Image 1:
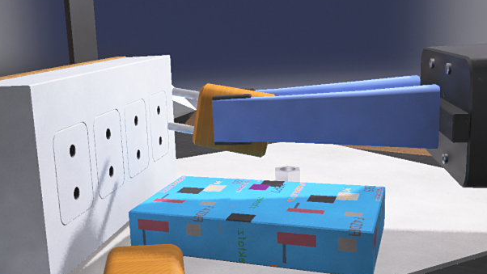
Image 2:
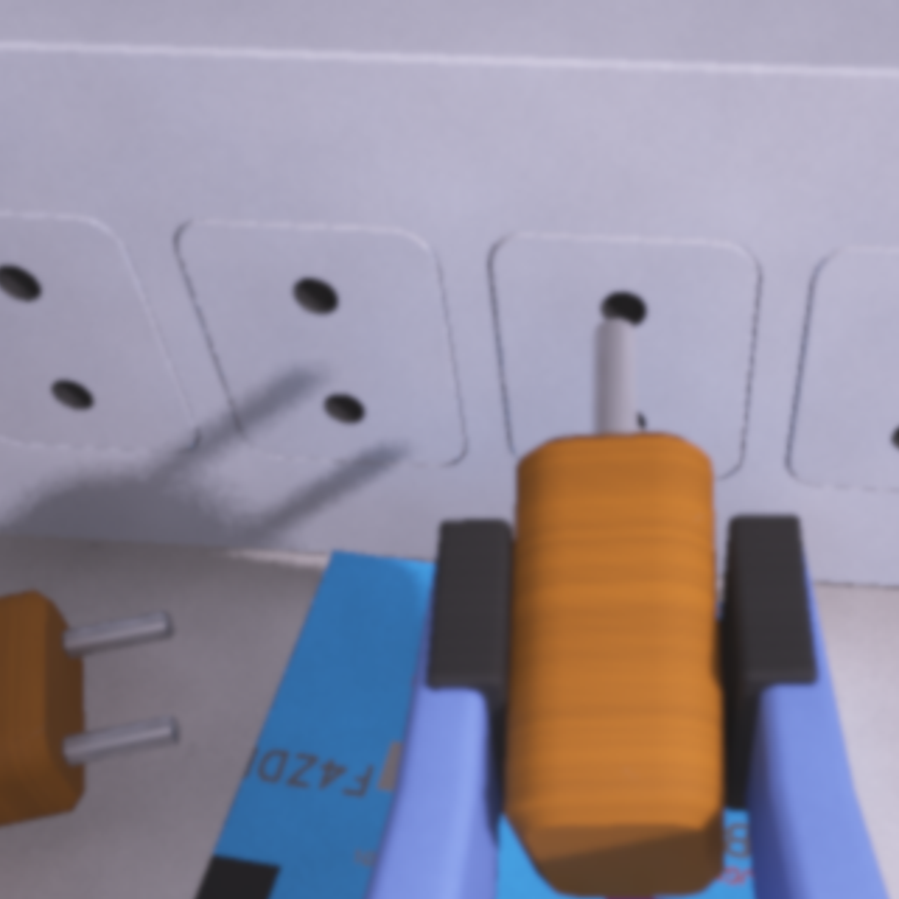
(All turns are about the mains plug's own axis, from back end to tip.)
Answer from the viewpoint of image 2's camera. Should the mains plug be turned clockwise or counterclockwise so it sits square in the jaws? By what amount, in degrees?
clockwise, 4°
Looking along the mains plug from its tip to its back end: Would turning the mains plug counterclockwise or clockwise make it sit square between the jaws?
counterclockwise
